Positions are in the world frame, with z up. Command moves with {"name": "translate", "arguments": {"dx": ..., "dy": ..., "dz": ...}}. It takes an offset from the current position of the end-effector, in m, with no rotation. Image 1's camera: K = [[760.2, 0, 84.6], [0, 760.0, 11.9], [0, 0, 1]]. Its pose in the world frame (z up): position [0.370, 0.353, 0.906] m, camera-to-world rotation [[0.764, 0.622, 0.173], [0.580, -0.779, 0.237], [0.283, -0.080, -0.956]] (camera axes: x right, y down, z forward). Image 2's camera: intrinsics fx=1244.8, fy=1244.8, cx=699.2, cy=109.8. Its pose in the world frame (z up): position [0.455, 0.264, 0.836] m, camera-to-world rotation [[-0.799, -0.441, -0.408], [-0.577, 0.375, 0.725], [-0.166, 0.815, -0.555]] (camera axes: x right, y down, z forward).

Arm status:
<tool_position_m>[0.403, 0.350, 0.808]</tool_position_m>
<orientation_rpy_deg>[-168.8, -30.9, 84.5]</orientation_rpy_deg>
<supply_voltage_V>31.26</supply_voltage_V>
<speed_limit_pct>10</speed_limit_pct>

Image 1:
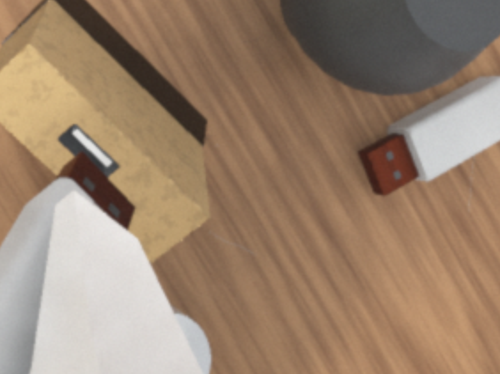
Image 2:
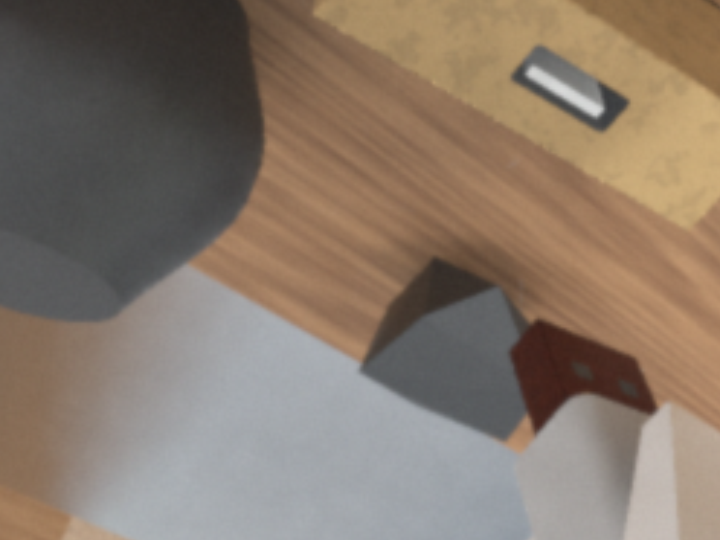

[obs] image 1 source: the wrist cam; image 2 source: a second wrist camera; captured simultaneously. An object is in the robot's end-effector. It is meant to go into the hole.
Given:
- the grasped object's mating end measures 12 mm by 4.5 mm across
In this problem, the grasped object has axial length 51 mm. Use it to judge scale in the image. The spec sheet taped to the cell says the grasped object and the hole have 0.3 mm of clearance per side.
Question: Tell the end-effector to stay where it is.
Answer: {"name": "translate", "arguments": {"dx": 0.000, "dy": 0.000, "dz": 0.000}}

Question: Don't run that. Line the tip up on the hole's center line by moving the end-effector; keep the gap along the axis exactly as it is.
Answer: {"name": "translate", "arguments": {"dx": 0.003, "dy": -0.009, "dz": -0.005}}
